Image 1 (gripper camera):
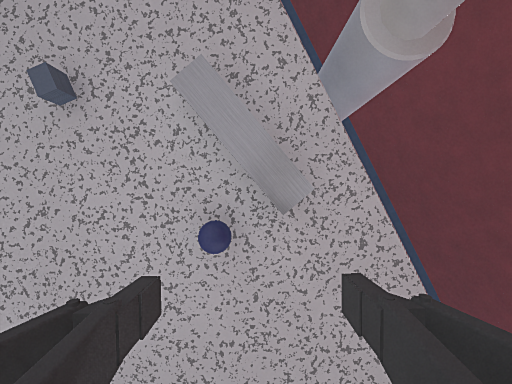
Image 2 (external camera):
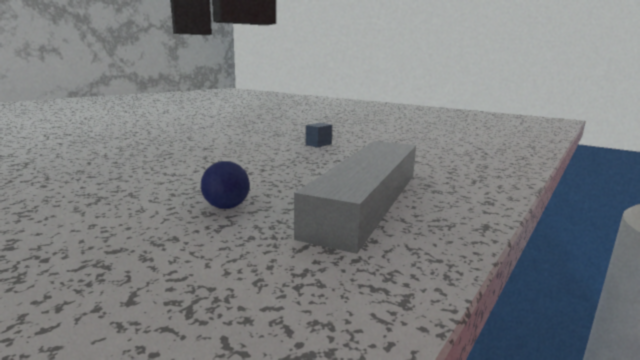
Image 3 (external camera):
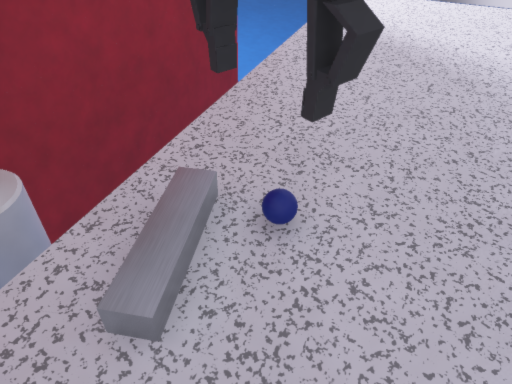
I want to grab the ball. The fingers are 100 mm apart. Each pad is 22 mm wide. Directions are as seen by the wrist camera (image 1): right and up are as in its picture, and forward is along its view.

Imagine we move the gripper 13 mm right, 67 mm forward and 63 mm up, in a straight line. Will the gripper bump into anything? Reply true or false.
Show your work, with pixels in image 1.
Path of the gripper's tip: (251, 293) to (268, 184)
Height above the table: 110 mm to 41 mm
Nothing is in the way.
Answer: false
